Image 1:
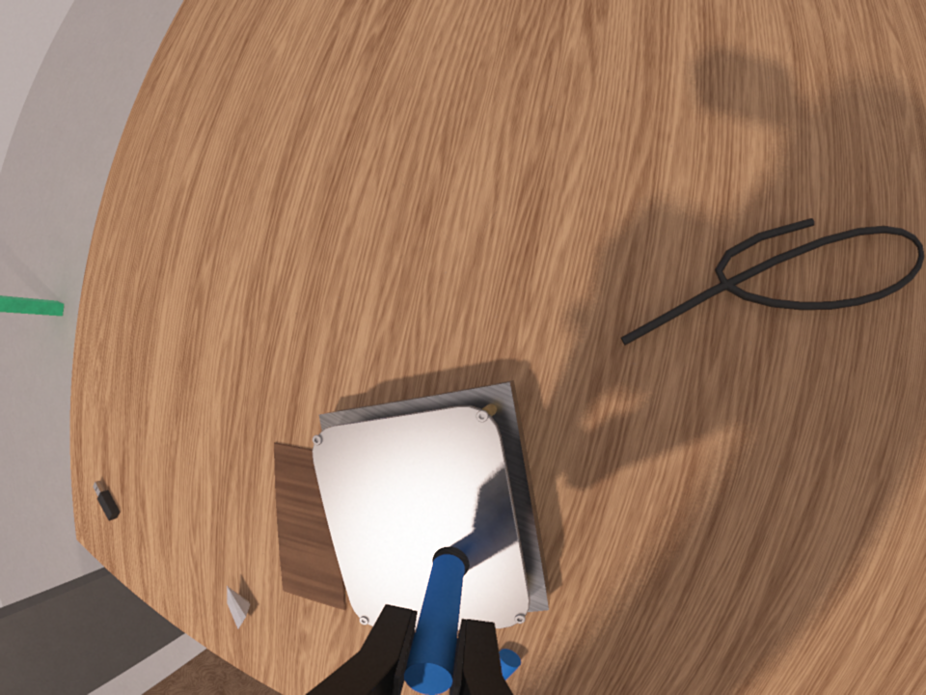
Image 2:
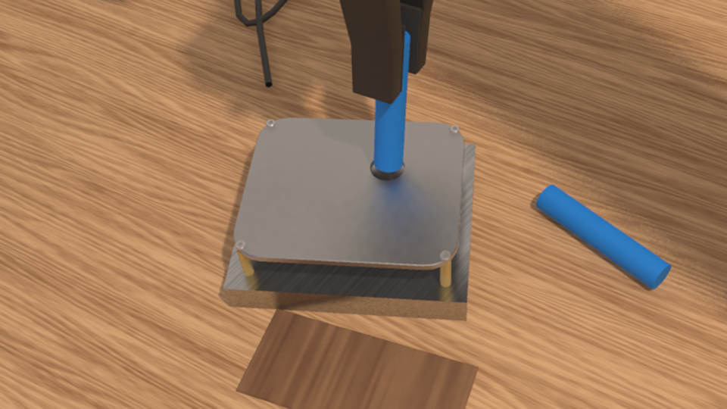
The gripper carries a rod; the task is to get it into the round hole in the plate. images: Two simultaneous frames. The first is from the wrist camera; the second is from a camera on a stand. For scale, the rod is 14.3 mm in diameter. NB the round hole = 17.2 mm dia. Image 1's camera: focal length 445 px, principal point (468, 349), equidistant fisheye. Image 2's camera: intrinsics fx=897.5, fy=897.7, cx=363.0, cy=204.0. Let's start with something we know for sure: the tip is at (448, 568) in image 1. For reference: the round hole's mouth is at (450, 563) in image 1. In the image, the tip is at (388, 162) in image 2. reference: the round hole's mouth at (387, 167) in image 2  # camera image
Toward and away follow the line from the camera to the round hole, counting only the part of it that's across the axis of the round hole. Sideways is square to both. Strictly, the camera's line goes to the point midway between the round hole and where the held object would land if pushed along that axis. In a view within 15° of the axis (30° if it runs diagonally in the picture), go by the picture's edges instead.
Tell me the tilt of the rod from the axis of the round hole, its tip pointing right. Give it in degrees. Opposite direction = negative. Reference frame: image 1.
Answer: -10
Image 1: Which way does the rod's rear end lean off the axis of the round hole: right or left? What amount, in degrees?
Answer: right, 10°
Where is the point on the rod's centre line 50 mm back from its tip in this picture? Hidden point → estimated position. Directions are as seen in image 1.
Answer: (435, 638)
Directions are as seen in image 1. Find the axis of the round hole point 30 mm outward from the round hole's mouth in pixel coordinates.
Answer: (430, 596)
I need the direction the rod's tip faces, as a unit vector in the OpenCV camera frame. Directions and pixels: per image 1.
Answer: [0.04, -0.03, 1.00]
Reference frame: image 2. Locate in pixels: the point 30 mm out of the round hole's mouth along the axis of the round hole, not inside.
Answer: (383, 124)
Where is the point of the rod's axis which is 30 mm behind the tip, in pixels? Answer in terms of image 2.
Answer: (390, 112)
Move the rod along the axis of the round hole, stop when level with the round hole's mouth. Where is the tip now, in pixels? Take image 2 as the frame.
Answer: (388, 167)
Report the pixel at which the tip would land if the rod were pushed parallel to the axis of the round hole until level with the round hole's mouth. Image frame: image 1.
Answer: (450, 564)
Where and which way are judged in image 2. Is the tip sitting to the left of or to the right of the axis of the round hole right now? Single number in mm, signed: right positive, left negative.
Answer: 0.7
